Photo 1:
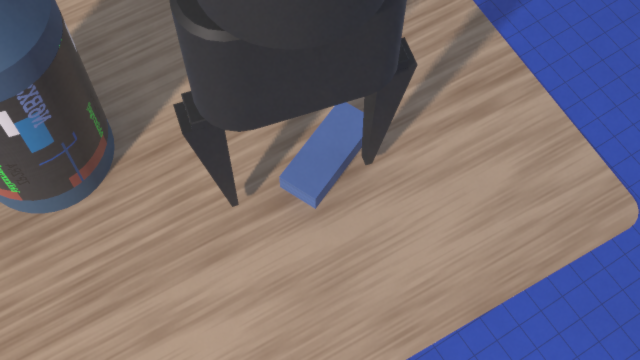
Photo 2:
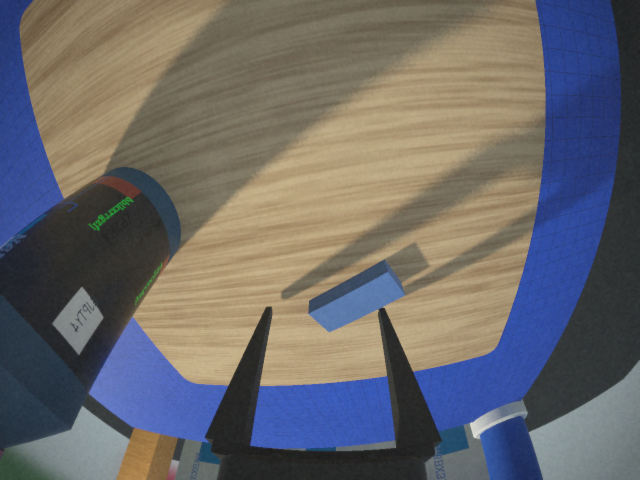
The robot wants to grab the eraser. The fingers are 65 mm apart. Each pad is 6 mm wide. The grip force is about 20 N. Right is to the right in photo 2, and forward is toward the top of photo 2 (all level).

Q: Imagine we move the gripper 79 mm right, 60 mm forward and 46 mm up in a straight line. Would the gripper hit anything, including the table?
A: No.
